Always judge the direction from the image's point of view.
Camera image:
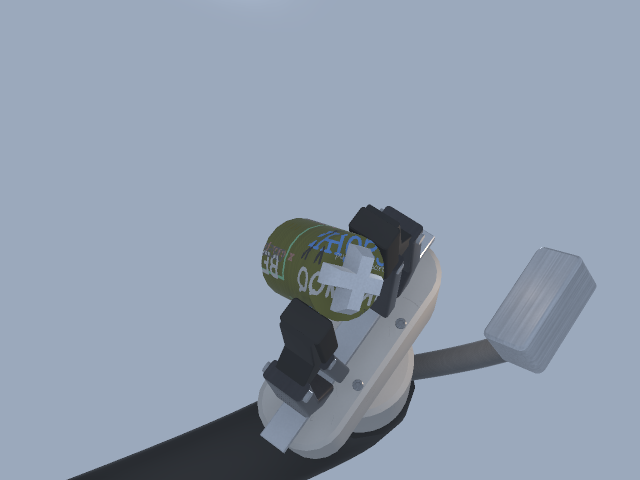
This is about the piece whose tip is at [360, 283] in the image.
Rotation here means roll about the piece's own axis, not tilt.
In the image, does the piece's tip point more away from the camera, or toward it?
toward

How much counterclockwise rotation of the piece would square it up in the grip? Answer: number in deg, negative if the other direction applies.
-26

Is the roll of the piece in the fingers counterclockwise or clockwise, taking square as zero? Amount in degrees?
26° counterclockwise
